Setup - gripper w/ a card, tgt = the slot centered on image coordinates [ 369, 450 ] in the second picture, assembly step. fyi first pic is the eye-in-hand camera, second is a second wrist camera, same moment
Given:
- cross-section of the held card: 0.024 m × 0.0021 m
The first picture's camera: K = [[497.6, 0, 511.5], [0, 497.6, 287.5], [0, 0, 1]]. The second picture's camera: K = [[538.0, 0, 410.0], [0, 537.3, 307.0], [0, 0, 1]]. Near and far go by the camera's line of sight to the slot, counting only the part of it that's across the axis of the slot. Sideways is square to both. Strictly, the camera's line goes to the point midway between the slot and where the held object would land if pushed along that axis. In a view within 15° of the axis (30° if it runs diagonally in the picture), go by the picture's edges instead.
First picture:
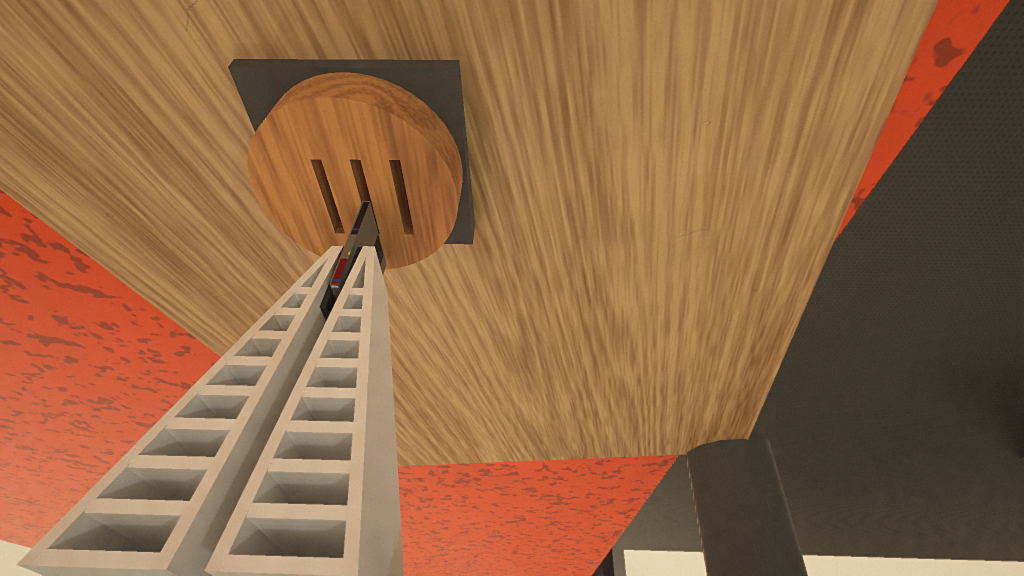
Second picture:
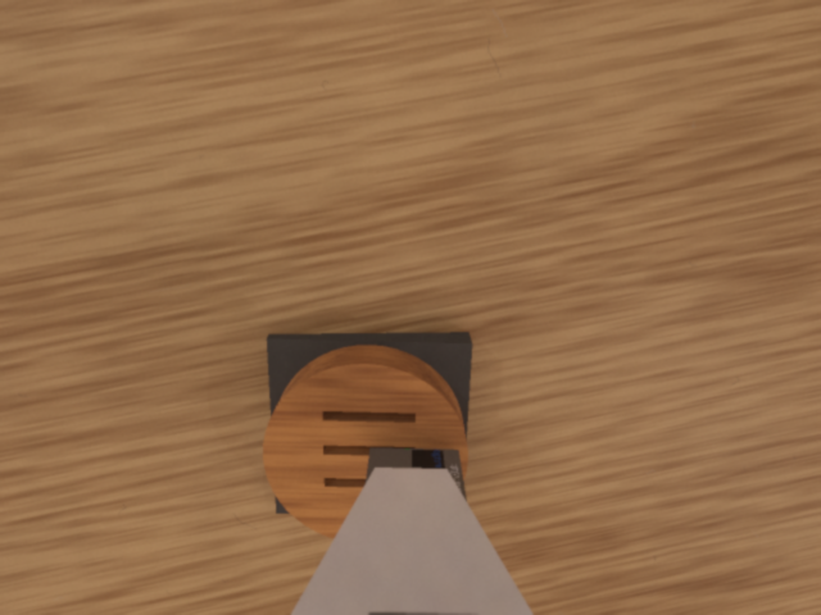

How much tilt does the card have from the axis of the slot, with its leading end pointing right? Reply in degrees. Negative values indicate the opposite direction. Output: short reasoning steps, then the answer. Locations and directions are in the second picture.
Leading end at (414, 451)
10 mm back along its center line: (414, 473)
If it were straight, that would be at (414, 472)
The difference has a component of 0.1 px right
At about 3.94 px/mm, that's 0.1 / 3.94 = 0.0 mm
Its rear end leans asin(0.0 / 10) = 0° that way
=> 0
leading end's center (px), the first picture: (375, 233)
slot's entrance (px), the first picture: (365, 199)
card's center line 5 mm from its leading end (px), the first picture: (371, 245)
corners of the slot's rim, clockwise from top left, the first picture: (349, 159), (360, 159), (379, 233), (369, 233)
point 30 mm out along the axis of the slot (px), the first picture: (335, 276)
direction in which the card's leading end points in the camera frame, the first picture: [0.04, -0.72, 0.69]
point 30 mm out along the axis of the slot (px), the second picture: (358, 525)
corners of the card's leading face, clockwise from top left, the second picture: (370, 447), (458, 449), (458, 455), (369, 454)
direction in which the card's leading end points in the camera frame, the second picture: [0.00, -0.29, 0.96]
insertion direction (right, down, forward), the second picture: [0.00, -0.29, 0.96]
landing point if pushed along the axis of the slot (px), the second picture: (414, 451)
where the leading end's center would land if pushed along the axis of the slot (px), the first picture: (375, 233)

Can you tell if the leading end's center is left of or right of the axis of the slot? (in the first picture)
right

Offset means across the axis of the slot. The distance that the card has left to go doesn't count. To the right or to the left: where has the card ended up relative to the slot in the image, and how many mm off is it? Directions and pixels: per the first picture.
To the right, 5.7 mm
